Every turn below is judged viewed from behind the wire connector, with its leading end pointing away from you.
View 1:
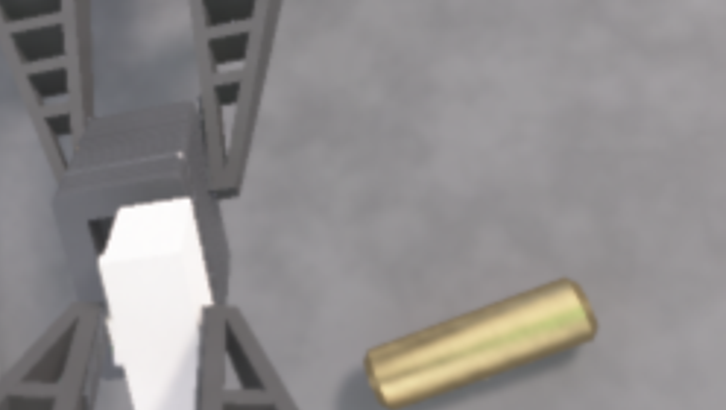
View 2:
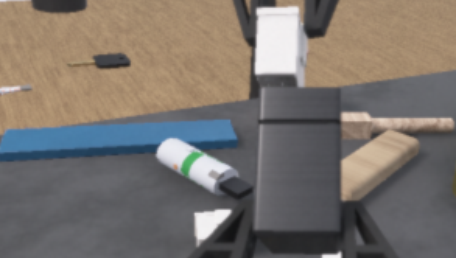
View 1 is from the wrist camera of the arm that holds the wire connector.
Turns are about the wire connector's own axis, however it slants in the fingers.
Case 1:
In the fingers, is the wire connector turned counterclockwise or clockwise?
Counterclockwise
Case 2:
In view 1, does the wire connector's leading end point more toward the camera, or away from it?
Away
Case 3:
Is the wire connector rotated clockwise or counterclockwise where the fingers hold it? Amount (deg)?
11° counterclockwise
